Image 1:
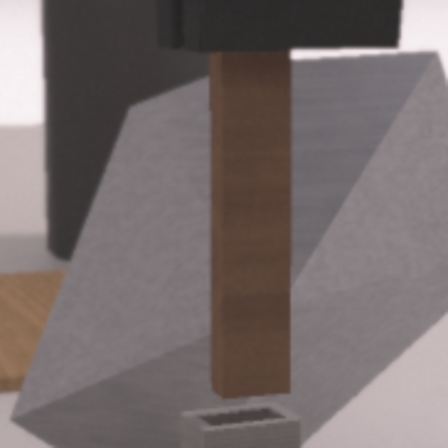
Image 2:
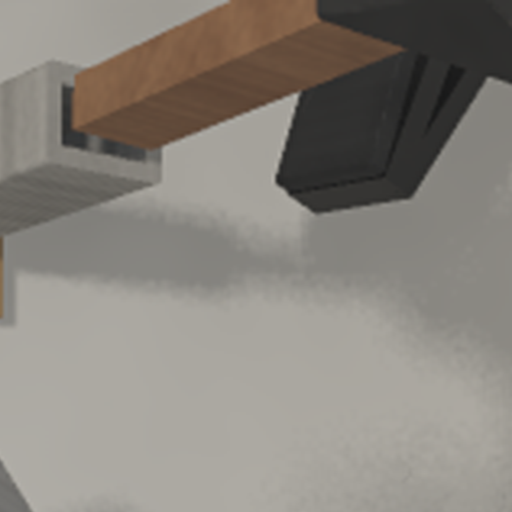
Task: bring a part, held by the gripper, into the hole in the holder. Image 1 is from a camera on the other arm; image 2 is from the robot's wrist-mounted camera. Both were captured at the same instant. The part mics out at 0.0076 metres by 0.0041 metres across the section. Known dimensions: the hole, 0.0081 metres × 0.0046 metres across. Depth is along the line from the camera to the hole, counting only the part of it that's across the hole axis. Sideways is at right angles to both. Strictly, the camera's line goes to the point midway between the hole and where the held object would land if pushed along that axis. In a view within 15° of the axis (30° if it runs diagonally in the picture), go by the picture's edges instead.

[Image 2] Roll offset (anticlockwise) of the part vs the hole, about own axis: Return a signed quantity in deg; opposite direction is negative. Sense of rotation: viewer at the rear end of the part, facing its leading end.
-3
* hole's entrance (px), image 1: (240, 415)
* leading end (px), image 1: (250, 391)
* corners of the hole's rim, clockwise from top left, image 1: (197, 414), (267, 406), (284, 417), (212, 425)
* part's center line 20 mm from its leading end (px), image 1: (250, 206)
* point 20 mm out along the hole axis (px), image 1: (238, 230)
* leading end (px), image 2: (113, 113)
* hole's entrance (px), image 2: (106, 123)
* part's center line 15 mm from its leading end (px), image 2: (245, 55)
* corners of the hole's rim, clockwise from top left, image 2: (63, 83), (147, 102), (146, 161), (63, 144)
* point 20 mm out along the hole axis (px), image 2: (282, 53)
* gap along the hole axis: 2.6 mm
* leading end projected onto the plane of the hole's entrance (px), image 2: (93, 121)
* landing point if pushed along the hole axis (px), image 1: (250, 414)
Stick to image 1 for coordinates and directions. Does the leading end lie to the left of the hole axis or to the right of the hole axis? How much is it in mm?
1.1 mm right
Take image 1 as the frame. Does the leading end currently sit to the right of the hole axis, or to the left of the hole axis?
right
